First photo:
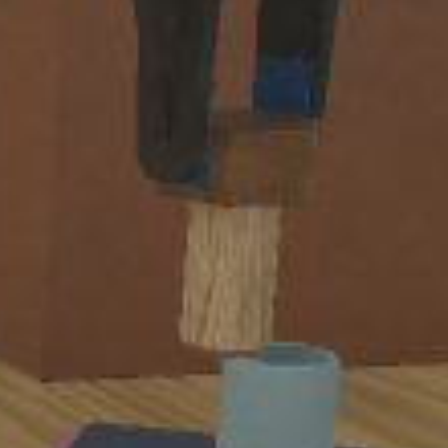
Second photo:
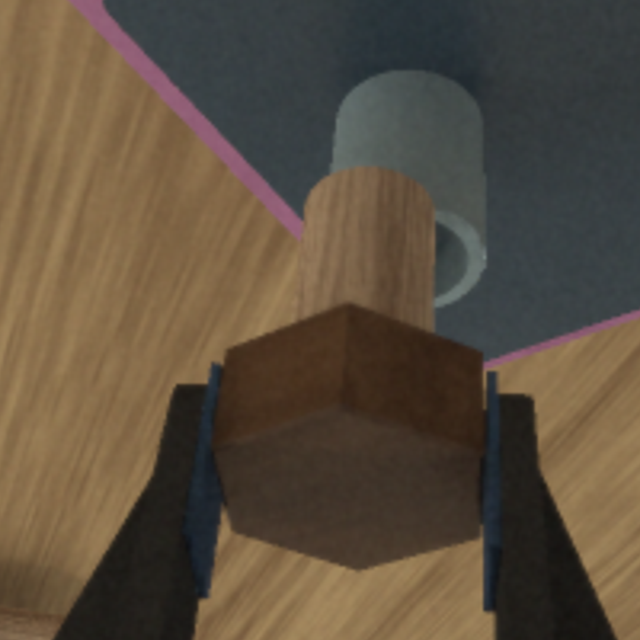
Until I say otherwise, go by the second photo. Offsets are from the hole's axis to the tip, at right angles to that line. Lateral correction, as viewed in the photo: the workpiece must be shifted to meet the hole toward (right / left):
Right

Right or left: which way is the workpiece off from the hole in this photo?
It's off to the left.

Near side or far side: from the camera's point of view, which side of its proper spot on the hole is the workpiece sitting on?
Near side

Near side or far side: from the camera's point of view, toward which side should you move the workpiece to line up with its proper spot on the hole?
Far side

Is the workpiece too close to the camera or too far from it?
Too close
